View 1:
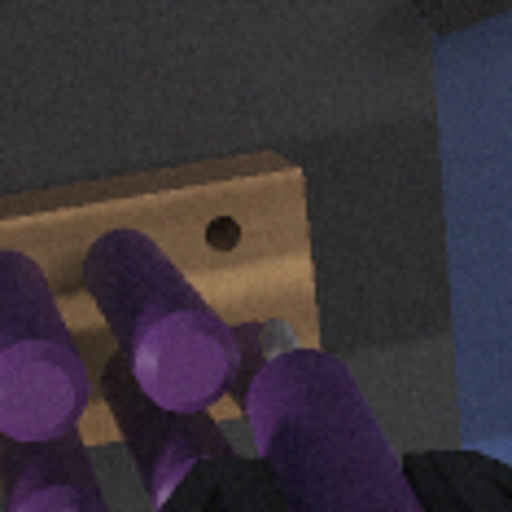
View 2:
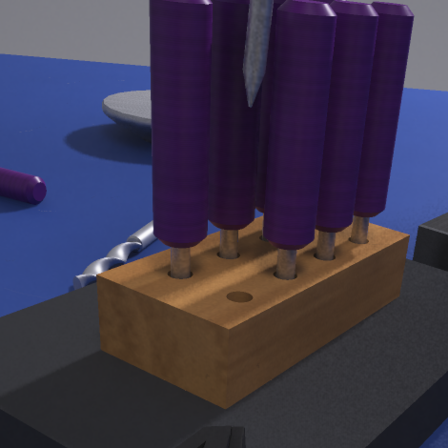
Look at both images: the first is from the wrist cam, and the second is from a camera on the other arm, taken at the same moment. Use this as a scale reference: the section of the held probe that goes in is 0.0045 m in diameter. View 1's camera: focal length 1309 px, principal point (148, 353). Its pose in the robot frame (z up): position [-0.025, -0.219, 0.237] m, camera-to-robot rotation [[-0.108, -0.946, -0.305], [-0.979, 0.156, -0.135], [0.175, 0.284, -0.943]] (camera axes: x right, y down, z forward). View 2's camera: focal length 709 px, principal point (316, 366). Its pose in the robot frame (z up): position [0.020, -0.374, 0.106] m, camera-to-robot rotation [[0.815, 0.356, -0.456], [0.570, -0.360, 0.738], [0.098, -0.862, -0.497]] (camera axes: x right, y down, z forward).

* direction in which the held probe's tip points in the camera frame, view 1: [-0.04, -0.34, 0.94]
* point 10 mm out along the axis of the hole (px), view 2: (241, 254)
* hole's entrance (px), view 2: (239, 296)
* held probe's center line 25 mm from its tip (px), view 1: (297, 389)
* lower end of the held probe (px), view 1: (269, 319)
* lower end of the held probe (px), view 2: (250, 106)

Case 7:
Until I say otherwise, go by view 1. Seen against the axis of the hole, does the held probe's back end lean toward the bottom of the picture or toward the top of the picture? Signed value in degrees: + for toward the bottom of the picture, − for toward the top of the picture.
+3
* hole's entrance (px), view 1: (223, 234)
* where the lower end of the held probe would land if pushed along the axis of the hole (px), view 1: (203, 253)

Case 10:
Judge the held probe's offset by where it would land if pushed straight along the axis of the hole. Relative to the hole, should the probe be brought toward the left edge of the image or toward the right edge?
It should be brought toward the right edge.

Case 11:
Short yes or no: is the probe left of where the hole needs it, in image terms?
Yes
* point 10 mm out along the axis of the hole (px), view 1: (238, 247)

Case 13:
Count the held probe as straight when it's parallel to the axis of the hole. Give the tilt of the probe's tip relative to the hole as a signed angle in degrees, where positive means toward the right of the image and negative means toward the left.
+8°
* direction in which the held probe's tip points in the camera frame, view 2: [-0.15, 0.92, 0.37]
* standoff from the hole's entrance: 40.0 mm
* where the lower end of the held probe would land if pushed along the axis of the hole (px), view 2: (241, 289)

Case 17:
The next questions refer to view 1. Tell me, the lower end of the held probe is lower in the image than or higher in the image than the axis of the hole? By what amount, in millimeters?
2.9 mm lower

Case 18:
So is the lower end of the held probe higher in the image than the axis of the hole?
no

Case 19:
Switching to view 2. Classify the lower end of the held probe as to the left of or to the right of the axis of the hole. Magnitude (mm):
0.2 mm right

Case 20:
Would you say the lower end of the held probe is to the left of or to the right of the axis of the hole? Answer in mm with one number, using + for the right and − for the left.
+0.2
